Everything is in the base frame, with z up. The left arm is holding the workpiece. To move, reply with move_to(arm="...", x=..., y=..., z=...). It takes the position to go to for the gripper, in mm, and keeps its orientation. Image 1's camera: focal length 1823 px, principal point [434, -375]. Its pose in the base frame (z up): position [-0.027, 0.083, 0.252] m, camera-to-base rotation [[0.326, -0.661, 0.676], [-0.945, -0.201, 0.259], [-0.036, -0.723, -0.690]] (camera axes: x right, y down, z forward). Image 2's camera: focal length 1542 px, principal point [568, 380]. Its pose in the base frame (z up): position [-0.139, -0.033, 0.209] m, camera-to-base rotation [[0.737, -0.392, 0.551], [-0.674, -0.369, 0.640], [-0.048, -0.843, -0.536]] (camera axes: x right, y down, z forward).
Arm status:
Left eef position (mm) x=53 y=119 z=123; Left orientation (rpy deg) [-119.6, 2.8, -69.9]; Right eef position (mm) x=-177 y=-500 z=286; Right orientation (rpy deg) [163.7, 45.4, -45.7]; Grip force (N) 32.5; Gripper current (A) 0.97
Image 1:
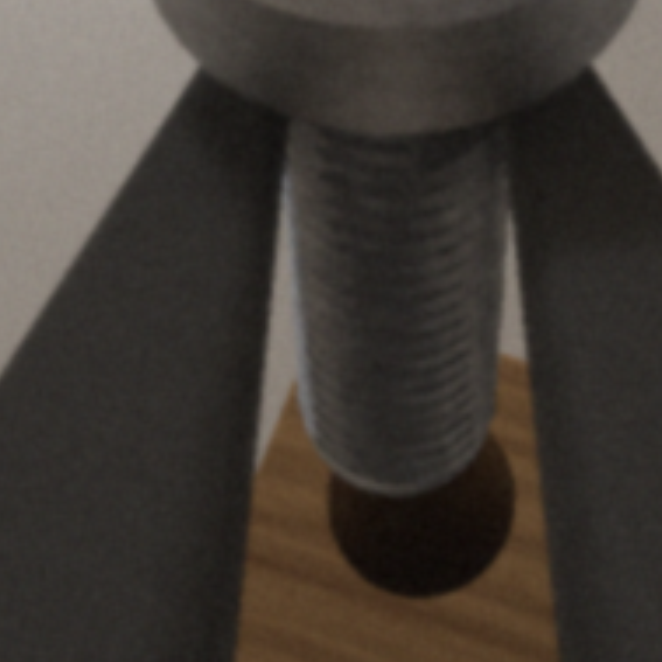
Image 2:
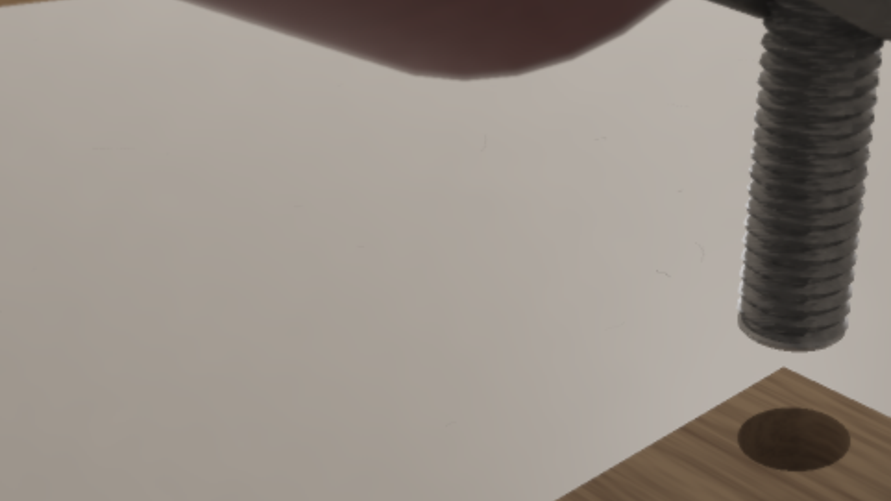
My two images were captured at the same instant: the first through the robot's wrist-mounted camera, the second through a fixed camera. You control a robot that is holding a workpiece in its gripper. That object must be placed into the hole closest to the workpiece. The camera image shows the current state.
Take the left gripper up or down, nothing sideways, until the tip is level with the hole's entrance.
move_to(arm="left", x=53, y=119, z=100)
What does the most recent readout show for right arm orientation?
[163.7, 45.4, -45.7]
